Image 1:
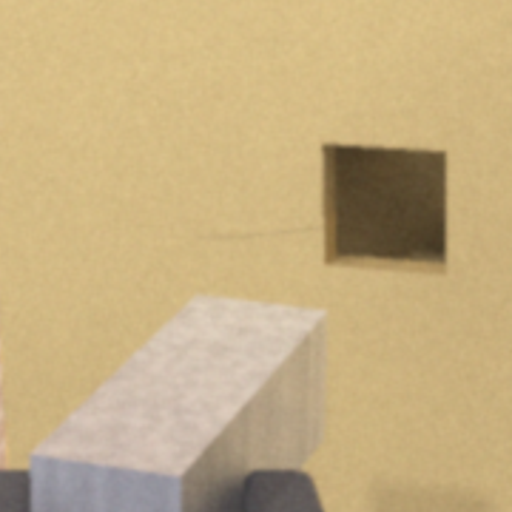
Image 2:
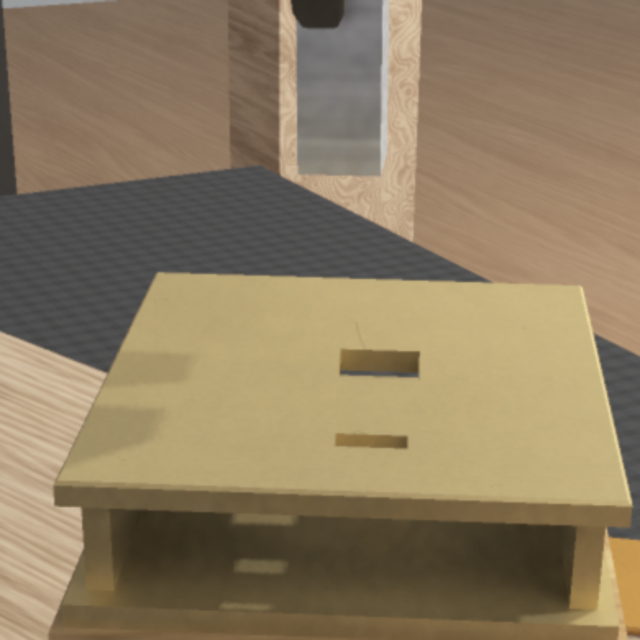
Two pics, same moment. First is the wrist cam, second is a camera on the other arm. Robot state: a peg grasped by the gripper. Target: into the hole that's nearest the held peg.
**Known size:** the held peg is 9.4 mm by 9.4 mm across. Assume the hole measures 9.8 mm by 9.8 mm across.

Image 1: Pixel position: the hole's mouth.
[384, 209]

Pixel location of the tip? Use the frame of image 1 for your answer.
[260, 366]

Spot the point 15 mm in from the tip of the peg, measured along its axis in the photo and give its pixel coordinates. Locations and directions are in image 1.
[188, 446]

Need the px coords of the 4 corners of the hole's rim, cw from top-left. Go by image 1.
[321, 143], [446, 151], [447, 275], [324, 265]

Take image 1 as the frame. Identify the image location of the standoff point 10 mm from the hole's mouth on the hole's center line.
[343, 246]

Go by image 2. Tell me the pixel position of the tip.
[343, 164]

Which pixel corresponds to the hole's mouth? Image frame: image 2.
[378, 364]

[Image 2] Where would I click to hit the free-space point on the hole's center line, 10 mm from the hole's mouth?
[380, 283]

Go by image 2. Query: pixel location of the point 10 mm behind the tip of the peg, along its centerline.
[343, 74]

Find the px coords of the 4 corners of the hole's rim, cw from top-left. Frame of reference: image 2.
[340, 348], [419, 351], [418, 380], [335, 377]

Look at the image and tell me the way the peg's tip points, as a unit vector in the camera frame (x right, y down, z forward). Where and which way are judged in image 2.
[0.00, 0.86, 0.51]

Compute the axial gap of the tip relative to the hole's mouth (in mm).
23

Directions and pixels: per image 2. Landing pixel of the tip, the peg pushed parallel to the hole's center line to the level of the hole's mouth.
[339, 357]

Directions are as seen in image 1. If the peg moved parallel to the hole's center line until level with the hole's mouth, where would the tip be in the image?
[364, 267]

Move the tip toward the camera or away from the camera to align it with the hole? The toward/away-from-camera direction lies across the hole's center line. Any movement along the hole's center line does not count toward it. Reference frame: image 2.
Toward

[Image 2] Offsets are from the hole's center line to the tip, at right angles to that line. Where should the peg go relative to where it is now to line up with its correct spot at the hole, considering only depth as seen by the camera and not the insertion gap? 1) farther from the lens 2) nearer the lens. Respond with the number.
2

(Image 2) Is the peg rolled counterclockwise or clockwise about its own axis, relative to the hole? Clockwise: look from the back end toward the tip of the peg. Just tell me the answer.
Clockwise

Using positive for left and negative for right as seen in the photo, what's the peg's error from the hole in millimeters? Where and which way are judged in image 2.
+5 mm

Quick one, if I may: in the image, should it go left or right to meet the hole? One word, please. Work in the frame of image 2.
right

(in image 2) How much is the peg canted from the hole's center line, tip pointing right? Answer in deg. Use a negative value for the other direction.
1

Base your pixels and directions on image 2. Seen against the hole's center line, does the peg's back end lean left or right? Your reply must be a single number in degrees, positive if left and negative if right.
1

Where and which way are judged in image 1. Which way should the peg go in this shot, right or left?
It should go right.

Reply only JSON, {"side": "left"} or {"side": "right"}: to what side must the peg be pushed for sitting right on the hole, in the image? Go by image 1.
{"side": "right"}

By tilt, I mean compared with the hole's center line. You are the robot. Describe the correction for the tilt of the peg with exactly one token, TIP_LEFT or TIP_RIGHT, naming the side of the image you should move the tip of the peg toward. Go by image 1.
TIP_RIGHT
